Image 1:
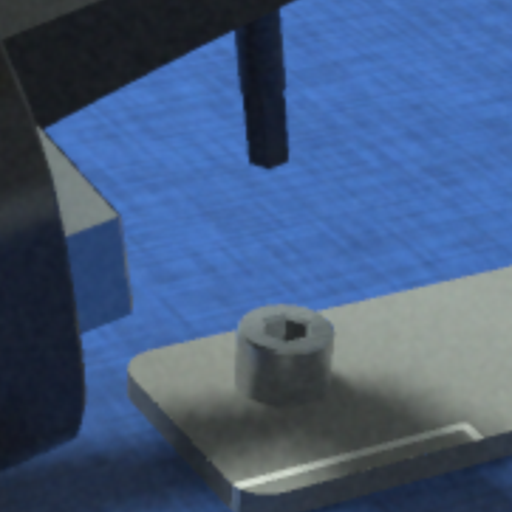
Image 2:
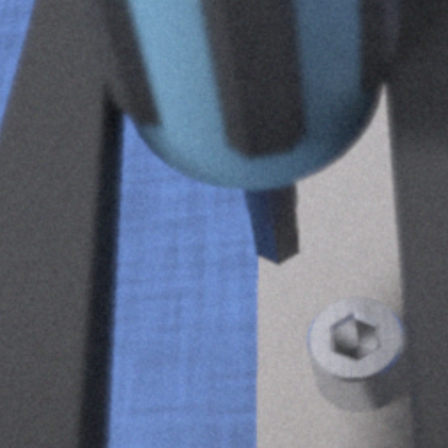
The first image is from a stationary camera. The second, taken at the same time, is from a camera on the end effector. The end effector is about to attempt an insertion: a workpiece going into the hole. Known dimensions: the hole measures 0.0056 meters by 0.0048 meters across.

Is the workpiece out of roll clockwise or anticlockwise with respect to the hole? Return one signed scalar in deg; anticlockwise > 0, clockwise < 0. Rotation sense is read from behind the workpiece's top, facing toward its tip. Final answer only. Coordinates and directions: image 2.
0

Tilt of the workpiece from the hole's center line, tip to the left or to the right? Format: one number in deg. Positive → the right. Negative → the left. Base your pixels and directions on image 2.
-3

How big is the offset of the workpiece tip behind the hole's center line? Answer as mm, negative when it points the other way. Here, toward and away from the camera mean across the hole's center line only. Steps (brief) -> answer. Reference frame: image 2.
Image 2: tip at [277, 243], hole at [354, 336]
Image 1: tip at [269, 158], hole at [286, 327]
Let g be the gap along the axis, d the offset away from image 2's camera, and s the offset to the right in image 2
s ≈ -6.3 mm
In image 2 it looks 10.8 mm out along the axis: 0.53 g + 0.85 d + 0.03 s = 10.8
In image 1 it looks 19.3 mm out along the axis: 0.86 g + 0.32 d - 0.39 s = 19.3
Solving: g = 19.2 mm, d = 0.9 mm
Final answer: 0.9

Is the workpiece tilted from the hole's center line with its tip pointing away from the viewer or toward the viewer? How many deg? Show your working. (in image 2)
Tip at [277, 243]
30 mm back along its center line: [256, 95]
If it were straight, that would be at [232, 47]
The difference has a component of 47.3 px toward the viewer
At about 8.09 px/mm, that's 47.3 / 8.09 = 5.8 mm
Its top leans asin(5.8 / 30) = 11° that way, so its tip points away from the viewer
Final answer: Away, 11 degrees

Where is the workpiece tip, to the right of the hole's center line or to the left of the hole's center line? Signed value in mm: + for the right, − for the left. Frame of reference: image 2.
-6.3
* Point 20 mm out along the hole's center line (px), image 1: [296, 174]
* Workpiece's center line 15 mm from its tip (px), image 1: [259, 49]
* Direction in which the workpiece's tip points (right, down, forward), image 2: [0.05, 0.57, 0.82]
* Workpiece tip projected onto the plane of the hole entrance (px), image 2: [300, 340]
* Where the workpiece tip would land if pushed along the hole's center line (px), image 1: [260, 301]

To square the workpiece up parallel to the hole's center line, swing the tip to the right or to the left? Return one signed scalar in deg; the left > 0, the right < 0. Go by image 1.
7
